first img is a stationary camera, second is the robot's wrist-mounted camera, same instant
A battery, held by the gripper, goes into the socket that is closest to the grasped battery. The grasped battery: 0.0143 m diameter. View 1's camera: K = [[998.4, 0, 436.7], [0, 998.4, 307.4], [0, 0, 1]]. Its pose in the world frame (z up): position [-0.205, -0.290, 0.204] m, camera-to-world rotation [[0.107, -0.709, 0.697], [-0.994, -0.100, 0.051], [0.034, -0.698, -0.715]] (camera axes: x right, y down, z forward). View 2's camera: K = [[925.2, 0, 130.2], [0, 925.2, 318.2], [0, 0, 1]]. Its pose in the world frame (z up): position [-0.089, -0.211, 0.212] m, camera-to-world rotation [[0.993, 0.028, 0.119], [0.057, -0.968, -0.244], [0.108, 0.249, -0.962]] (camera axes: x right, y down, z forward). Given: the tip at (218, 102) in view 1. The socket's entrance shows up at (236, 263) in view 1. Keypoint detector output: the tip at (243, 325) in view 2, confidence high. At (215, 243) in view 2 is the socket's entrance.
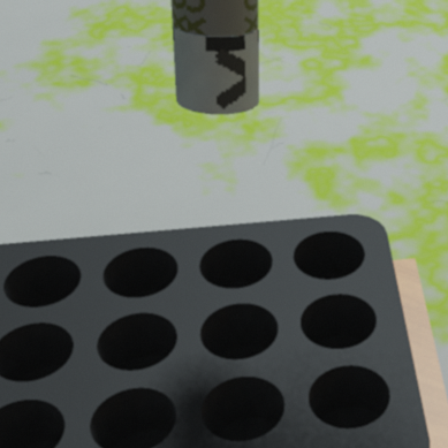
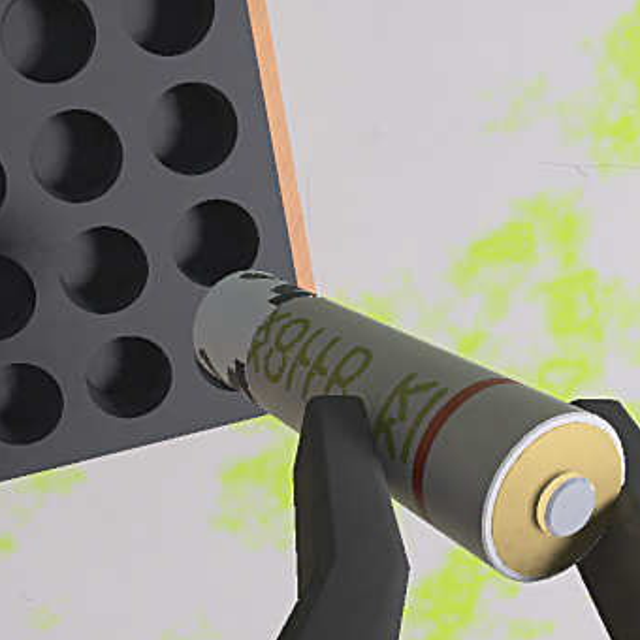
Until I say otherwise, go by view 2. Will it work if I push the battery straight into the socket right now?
No. Tilt the battery's tail end 16.0 degrees left, pivoting on its tip. Shift the battery 5 mm right and 3 mm up in the image. Then slide it straight in.
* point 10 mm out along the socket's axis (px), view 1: (230, 227)
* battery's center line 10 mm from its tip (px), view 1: (216, 45)
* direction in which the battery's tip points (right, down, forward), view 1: [-0.08, 0.87, 0.49]
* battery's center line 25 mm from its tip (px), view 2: (363, 392)
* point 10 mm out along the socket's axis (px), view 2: (228, 254)
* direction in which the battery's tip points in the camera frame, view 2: [-0.38, -0.26, 0.89]
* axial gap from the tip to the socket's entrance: 44 mm
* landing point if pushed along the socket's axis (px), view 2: (185, 259)
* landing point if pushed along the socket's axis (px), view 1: (244, 281)
